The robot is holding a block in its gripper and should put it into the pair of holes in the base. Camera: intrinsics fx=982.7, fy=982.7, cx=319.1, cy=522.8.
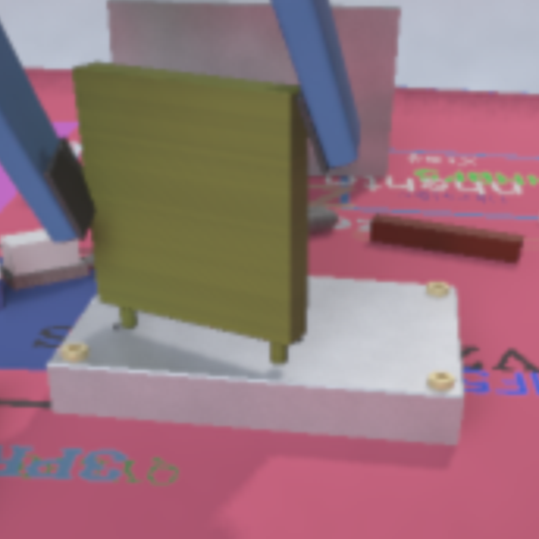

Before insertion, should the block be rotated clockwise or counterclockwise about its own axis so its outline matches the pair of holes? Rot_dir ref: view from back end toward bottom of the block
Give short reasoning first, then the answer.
Across its bottom, its midline runs from [122, 325] to [286, 364]
Matched to the pair of holes, that would run from [106, 339] to [298, 349]
So it's rolled about 22° clockwise
Answer: counterclockwise

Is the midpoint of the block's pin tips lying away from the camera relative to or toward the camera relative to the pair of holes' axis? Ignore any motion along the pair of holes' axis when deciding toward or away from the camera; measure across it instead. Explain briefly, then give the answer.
Bottom at [201, 344], pair of holes at [206, 332]
Gap along the axis ≈ 0.9 mm
Pushed straight in, it lands at [201, 347]
Its miss has a component of 15.3 px toward the camera
Scale that way ≈ 1.7 px/mm
Offset = 15.3 / 1.7 = 9.0 mm
Answer: toward

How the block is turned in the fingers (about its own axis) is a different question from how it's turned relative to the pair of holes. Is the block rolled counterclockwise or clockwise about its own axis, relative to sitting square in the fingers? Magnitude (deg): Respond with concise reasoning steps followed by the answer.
Across its bottom, its midline runs from [122, 325] to [286, 364]
Square in the fingers, that would run from [107, 337] to [297, 350]
So it's rolled about 20° clockwise
Answer: clockwise, 20°

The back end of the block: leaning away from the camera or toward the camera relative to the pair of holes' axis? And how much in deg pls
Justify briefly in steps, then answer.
If it were straight, the block would be seen about 65° from end-on
It's seen about 66° from end-on
Its back end leans 66 - 65 = 1° away from the camera, so its bottom points toward the camera
Answer: away, 1°
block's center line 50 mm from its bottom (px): [189, 132]
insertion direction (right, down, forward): [-0.04, 0.81, 0.58]
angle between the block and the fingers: 23°
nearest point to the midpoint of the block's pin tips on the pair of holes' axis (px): [206, 328]
